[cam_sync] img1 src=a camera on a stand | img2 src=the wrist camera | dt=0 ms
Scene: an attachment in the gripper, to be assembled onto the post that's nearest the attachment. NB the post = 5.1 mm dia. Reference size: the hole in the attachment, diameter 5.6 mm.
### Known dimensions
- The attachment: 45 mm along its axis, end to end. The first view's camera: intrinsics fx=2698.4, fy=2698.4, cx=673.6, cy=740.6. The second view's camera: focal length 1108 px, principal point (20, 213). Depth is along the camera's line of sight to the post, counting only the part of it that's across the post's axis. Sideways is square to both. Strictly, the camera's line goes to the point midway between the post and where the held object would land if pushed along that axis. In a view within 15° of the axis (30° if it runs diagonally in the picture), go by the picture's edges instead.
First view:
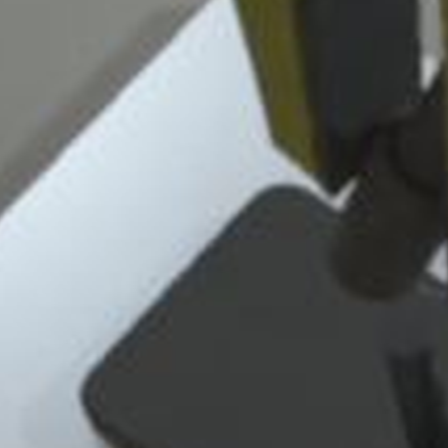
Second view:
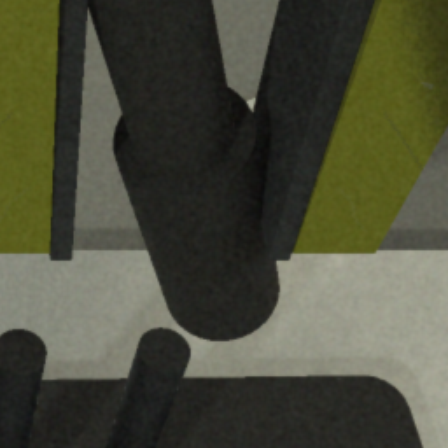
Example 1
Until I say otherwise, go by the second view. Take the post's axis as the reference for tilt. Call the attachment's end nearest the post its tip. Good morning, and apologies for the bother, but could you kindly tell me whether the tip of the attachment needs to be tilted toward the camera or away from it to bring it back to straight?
Toward
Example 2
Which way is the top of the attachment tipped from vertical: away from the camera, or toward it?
toward
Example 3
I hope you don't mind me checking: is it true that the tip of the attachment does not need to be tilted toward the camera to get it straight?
No
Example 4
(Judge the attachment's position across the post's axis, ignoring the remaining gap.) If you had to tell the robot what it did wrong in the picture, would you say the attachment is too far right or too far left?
I'd say it's too far right.
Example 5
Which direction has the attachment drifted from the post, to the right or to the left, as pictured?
It has drifted to the right.
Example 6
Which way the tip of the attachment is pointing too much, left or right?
It points too much to the right.
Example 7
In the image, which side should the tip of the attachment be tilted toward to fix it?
Left
